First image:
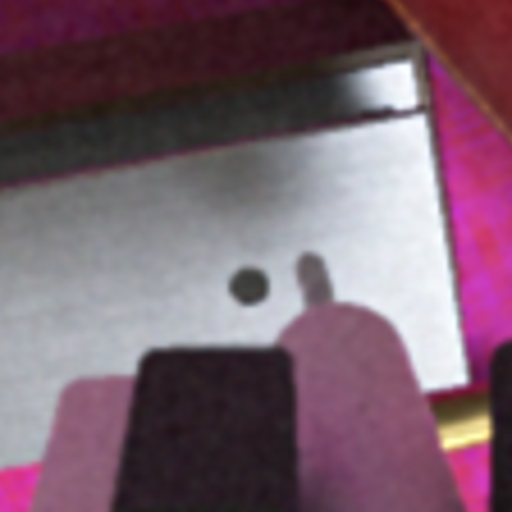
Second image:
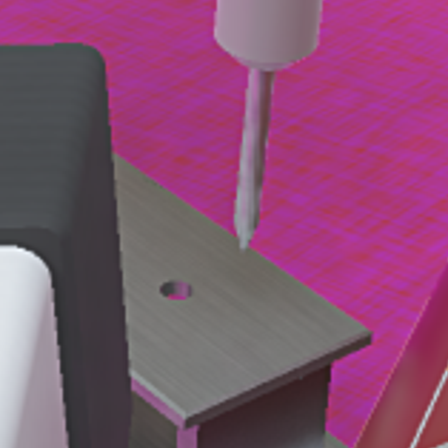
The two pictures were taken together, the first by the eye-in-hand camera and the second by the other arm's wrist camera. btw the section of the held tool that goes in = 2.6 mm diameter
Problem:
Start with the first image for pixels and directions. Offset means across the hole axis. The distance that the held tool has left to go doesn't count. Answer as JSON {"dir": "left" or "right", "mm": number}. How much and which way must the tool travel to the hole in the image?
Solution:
{"dir": "left", "mm": 5.0}

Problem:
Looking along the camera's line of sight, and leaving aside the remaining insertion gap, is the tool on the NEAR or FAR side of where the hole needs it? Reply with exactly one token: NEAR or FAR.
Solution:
NEAR

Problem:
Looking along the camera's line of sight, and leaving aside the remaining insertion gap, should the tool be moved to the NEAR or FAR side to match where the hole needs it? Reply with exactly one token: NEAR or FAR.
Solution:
FAR

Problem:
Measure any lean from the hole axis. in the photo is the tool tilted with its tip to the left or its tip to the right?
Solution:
left

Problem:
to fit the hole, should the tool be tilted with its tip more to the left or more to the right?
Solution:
right

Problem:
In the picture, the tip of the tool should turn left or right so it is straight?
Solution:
right
